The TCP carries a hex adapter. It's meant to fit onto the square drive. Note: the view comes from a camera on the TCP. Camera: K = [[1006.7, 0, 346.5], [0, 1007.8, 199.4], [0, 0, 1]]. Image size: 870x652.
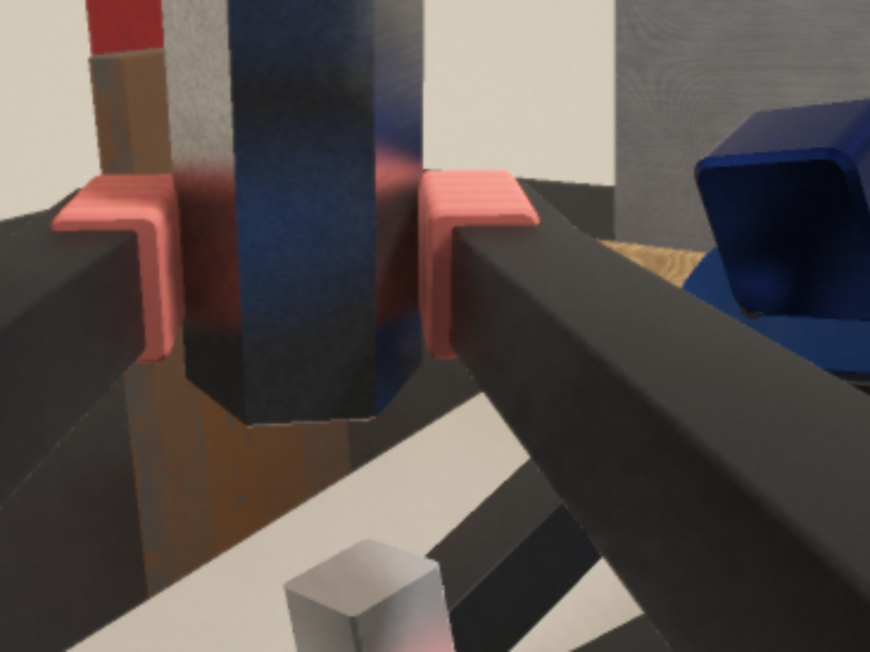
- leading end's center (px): (304, 374)
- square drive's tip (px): (360, 574)
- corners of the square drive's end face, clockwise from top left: (279, 585), (366, 537), (442, 563), (353, 618)
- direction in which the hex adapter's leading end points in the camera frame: [0.01, 0.96, 0.28]
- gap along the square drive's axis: 21.9 mm
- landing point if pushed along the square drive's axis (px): (341, 561)
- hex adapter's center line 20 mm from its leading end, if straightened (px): (270, 196)
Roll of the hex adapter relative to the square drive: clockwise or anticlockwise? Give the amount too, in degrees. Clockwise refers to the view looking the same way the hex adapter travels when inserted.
25° anticlockwise
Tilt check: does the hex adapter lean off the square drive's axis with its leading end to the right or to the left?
left
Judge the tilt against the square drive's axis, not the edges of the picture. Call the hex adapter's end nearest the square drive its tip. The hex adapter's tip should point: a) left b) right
b
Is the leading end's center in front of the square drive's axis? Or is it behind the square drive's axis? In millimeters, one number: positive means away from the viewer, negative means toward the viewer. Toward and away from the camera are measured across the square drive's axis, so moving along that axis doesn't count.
4.0
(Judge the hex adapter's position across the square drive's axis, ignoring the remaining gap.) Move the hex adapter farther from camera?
No
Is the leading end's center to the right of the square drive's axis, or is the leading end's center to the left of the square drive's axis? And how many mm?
1.8 mm left
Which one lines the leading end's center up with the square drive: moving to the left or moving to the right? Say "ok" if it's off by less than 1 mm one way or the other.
right
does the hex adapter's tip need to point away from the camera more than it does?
no
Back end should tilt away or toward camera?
away
